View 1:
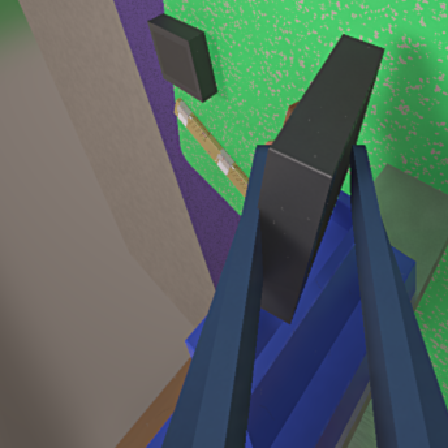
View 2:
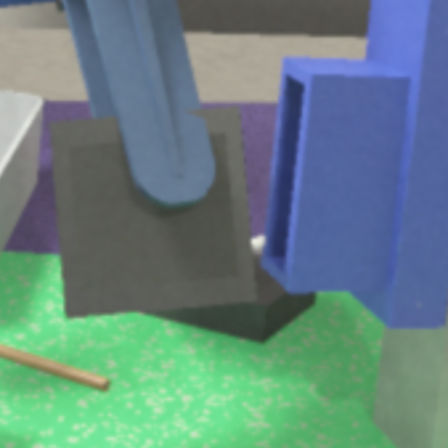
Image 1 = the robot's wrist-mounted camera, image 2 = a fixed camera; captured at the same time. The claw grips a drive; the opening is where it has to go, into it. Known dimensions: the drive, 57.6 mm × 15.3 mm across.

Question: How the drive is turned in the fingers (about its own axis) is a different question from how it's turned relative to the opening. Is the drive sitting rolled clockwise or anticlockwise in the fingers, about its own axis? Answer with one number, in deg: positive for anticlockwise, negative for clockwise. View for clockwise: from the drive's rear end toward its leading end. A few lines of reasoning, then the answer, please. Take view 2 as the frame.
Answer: Across its leading end, its midline runs from (238, 107) to (255, 299)
Square in the fingers, that would run from (236, 116) to (257, 294)
So it's rolled about 21° clockwise
=> -21
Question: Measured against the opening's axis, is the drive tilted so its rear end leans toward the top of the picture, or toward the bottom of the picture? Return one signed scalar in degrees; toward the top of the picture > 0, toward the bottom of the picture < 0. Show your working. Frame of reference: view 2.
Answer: Leading end at (246, 203)
50 mm back along its center line: (79, 218)
If it were straight, that would be at (84, 202)
The difference has a component of 16.3 px toward the bottom of the picture
At about 3.43 px/mm, that's 16.3 / 3.43 = 4.8 mm
Its rear end leans asin(4.8 / 50) = 6° that way, so its leading end points toward the top of the picture
=> -6
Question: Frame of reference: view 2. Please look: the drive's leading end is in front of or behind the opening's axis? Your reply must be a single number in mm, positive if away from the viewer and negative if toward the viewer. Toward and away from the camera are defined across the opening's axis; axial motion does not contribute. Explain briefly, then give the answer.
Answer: View 2: leading end at (246, 203), opening at (285, 173)
View 1: leading end at (304, 221), opening at (291, 268)
Let g be the gap along the axis, d the offset away from view 2's camera, and s the offset downward in view 2
s ≈ 9.0 mm
In view 2 it looks 11.5 mm out along the axis: 0.93 g + 0.36 d = 11.5
In view 1 it looks 6.9 mm across the axis (right is positive): 0.8 d + 0.6 s = 6.9
Solving: g = 11.6 mm, d = 1.9 mm
=> 1.9
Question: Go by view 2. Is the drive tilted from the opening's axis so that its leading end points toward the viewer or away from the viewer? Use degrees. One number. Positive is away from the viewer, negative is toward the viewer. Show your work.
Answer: If it were straight, the drive would be seen about 70° from end-on
It's seen about 85° from end-on
Its rear end leans 85 - 70 = 15° away from the viewer, so its leading end points toward the viewer
=> -15
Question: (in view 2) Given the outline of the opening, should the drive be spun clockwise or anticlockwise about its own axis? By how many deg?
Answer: clockwise, 18°
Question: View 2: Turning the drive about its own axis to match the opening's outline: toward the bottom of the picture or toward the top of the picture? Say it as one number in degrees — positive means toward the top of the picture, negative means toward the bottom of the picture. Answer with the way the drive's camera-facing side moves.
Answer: -18
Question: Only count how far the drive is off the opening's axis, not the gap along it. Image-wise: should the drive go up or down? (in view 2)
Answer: Up
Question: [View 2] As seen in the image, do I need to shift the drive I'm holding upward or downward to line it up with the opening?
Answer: upward
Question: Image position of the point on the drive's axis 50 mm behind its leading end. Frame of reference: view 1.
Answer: (334, 106)
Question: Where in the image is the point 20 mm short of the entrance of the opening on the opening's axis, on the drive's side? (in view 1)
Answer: (283, 227)
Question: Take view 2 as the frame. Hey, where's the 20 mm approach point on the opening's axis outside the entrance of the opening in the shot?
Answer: (222, 172)
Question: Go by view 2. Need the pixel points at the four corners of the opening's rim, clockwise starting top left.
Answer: (285, 73), (305, 84), (284, 274), (266, 257)
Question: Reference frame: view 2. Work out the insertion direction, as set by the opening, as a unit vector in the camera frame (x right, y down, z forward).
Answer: [0.94, 0.03, 0.34]
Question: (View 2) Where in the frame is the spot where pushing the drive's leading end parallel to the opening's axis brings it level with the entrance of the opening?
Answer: (282, 203)
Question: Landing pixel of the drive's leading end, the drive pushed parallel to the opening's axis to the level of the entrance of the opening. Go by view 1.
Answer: (307, 244)
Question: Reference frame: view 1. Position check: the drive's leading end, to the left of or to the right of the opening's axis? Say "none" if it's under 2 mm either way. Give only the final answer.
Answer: right
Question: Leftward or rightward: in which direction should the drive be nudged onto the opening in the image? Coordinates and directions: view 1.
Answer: Leftward
